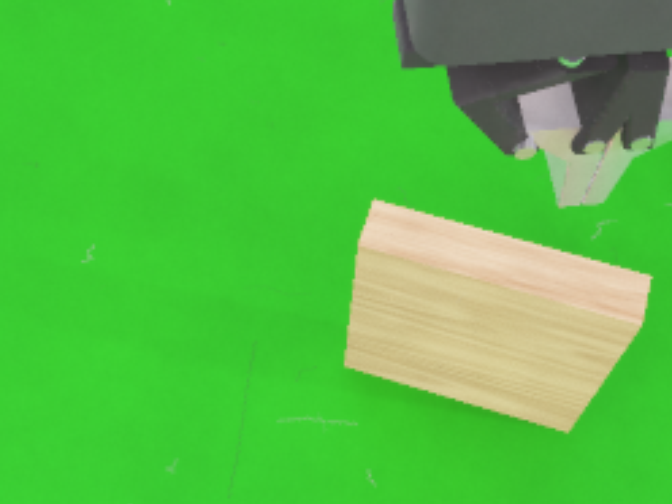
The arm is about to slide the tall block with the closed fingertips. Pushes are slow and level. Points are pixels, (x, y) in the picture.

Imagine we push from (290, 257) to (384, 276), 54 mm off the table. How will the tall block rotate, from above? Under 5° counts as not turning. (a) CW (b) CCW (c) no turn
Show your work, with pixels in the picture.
In the picture, it goes mostly right.
The center of mass is at (479, 326). Projected to the push's height, it's at (490, 297).
The push's line passes through the center of mass.
Pushing right, through the center of mass, slides it with almost no turn.
Answer: c
